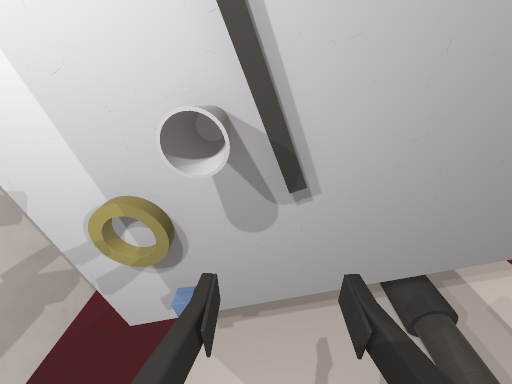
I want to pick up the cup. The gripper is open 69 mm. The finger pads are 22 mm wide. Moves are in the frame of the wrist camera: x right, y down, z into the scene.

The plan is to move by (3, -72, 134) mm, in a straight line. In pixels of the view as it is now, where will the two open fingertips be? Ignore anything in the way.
(240, 177) and (299, 176)

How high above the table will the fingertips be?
32 mm

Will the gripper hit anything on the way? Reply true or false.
false

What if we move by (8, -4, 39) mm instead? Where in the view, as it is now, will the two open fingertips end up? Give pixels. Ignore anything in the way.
(237, 259) and (330, 259)

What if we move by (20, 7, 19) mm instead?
(253, 285) and (359, 286)

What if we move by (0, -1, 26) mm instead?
(225, 268) and (326, 269)
